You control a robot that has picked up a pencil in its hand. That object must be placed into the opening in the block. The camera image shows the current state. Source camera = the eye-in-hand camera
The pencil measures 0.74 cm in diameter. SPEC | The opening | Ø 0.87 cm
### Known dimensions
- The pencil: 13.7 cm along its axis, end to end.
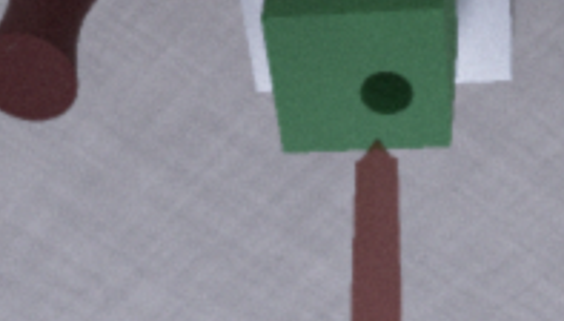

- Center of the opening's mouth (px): (386,93)
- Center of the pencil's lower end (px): (377,140)
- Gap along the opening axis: 12 mm
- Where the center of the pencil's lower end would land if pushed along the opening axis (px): (382,93)
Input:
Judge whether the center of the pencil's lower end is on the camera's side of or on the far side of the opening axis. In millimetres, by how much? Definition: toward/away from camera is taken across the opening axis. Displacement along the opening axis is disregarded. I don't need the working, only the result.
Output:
0 mm
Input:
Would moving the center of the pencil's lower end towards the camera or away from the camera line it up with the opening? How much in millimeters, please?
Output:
0 mm
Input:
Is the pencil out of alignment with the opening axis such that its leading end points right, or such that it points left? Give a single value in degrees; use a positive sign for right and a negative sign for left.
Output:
-2
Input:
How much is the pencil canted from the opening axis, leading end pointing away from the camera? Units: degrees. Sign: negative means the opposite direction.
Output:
+20
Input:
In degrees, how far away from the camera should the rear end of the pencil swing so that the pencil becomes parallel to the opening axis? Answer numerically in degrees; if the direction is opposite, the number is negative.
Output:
+20
